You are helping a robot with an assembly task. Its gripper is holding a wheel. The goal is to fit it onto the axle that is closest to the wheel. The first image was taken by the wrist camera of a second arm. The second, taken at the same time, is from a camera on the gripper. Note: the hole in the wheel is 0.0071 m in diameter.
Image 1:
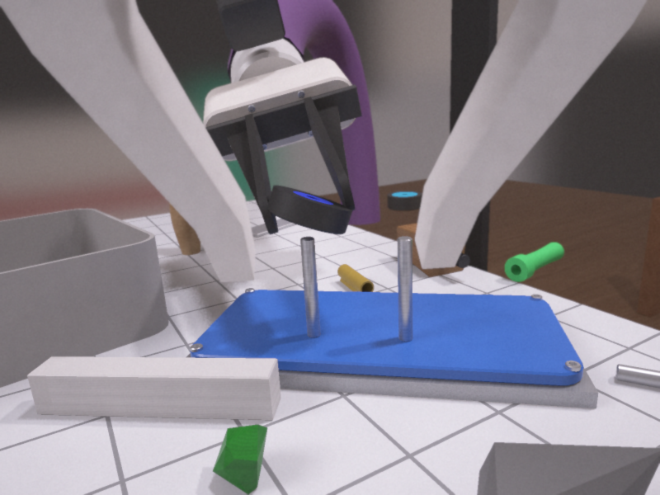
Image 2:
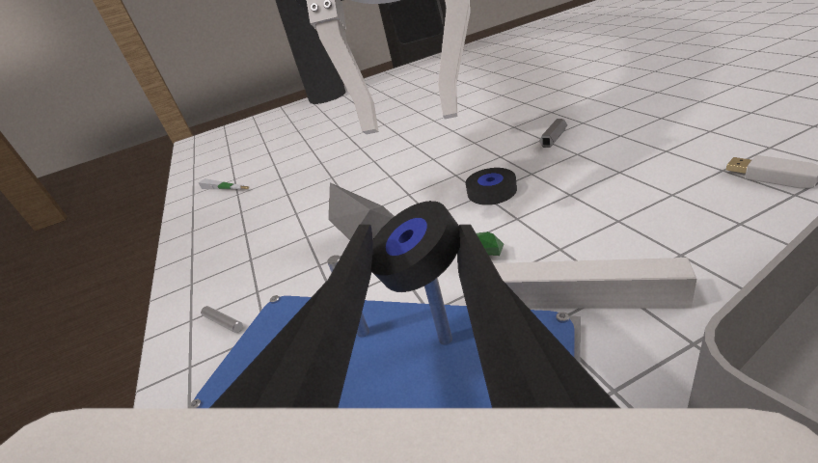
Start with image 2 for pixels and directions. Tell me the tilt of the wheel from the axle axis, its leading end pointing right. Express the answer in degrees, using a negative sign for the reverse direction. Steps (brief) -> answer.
Leading end at [421, 254]
10 mm back along its center line: [408, 238]
If it were straight, that would be at [416, 235]
The difference has a component of 9.2 px left
At about 2.51 px/mm, that's 9.2 / 2.51 = 3.7 mm
Its top leans asin(3.7 / 10) = 22° that way, so its leading end points right
Answer: 22

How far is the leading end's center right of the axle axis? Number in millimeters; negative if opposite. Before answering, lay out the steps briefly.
Leading end at [421, 254], axle at [425, 260]
Gap along the axis ≈ 6.9 mm
Pushed straight on, it lands at [425, 267]
Its miss has a component of 2.0 px left
Scale that way ≈ 2.36 px/mm
Offset = 2.0 / 2.36 = 0.8 mm
Answer: -0.8

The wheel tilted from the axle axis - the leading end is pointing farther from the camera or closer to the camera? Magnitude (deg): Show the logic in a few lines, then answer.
Leading end at [421, 254]
10 mm back along its center line: [408, 238]
If it were straight, that would be at [416, 235]
The difference has a component of 0.1 px closer to the camera
At about 1.39 px/mm, that's 0.1 / 1.39 = 0.1 mm
Its top leans asin(0.1 / 10) = 1° that way, so its leading end points farther from the camera
Answer: farther, 1°

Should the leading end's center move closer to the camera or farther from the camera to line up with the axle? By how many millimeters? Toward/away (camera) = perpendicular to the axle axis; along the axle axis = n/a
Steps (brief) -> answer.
Image 2: leading end at [421, 254], axle at [425, 260]
Image 1: leading end at [306, 221], axle at [307, 238]
Let g be the gap along the axis, d the offset away from image 2's camera, and s the offset to the right in image 2
s ≈ -0.9 mm
In image 2 it looks 2.7 mm out along the axis: 0.8 g + 0.6 d = 2.7
In image 1 it looks 7.9 mm out along the axis: 0.97 g - 0.26 d - 0.05 s = 7.9
Solving: g = 6.9 mm, d = -4.6 mm
Answer: farther, 4.6 mm
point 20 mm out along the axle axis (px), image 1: [304, 195]
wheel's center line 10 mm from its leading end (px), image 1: [312, 201]
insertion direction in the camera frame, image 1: [0.05, 0.96, 0.29]
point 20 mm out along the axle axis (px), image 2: [415, 222]
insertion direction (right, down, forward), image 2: [0.21, 0.80, 0.55]
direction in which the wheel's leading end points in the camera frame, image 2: [0.55, 0.65, 0.52]
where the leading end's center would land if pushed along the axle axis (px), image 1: [307, 235]

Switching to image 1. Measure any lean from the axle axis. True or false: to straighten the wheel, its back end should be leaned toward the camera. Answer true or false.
true

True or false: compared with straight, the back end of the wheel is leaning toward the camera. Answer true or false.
false
